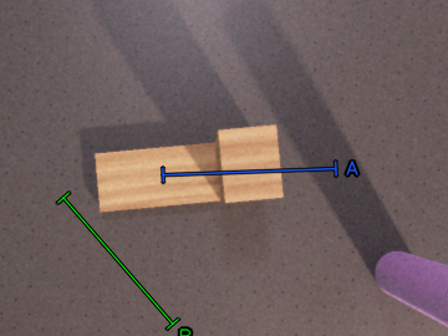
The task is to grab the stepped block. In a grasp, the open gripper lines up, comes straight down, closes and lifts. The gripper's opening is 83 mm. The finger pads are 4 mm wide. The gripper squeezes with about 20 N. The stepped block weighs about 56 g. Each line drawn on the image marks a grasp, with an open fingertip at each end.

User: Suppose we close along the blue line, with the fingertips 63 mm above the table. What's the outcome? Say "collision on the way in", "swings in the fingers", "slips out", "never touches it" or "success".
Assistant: success
